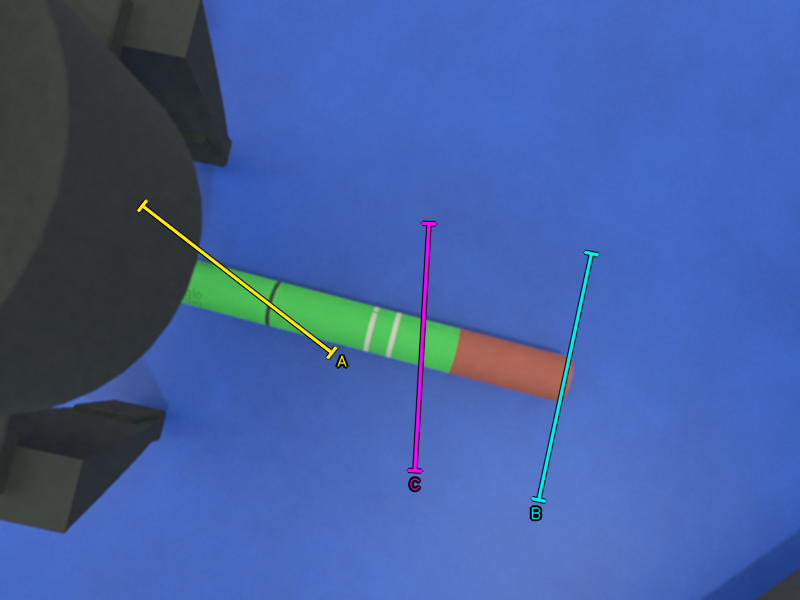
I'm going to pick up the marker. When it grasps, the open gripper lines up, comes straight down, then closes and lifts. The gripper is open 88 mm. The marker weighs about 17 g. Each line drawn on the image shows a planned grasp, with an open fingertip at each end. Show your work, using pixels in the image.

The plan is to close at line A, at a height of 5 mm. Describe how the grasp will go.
Open fingertips: [142, 205] and [331, 352]
Way in: a finger hits the marker at [348, 332].
Answer: A finger hits the marker on the way in.
